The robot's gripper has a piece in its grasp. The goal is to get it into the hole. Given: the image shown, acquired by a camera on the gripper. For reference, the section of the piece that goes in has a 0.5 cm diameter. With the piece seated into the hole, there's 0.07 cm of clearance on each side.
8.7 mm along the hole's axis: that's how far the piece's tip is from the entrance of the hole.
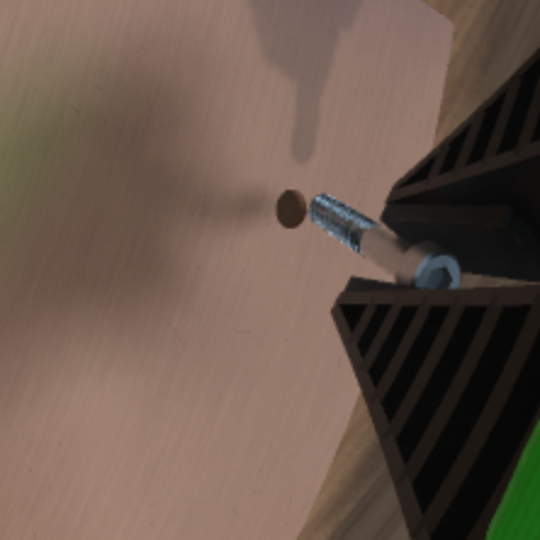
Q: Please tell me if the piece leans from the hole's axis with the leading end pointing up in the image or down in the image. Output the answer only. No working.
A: Up
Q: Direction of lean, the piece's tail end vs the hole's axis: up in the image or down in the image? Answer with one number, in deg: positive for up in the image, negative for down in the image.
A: -13
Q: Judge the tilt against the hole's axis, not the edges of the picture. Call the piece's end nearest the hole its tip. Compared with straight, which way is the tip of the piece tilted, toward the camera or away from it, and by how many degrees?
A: Away from the camera, 8°
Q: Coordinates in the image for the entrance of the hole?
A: [291, 209]
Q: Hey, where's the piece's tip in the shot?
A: [320, 208]
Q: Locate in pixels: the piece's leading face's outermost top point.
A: [323, 193]
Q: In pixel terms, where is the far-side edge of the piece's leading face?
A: [333, 210]
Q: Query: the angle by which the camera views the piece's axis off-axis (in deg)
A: 31°
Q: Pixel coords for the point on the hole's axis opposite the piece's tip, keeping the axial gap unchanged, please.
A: [322, 212]
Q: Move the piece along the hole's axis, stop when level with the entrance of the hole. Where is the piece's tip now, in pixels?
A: [289, 206]
